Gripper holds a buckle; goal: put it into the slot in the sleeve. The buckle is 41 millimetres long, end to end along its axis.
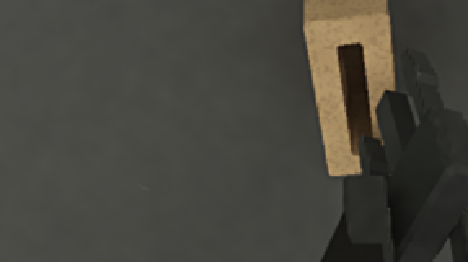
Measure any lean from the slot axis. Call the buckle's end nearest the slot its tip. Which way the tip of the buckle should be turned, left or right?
It should be turned to the right.
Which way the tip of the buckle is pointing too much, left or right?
It points too much to the left.
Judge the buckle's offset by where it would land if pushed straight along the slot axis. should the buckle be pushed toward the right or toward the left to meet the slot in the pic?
toward the left
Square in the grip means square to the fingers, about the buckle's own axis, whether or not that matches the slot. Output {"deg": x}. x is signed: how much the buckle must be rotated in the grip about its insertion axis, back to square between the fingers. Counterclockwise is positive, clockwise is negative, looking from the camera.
{"deg": 21.1}
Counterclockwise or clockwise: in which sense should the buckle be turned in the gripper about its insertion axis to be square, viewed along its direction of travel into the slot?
Counterclockwise
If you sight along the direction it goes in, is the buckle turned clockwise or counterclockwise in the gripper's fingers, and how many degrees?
Clockwise, 21.1 degrees
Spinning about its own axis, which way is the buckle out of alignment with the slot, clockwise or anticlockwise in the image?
It's out clockwise.
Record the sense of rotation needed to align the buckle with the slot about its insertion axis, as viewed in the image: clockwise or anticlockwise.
anticlockwise
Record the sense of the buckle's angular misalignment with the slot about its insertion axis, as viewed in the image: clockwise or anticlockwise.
clockwise
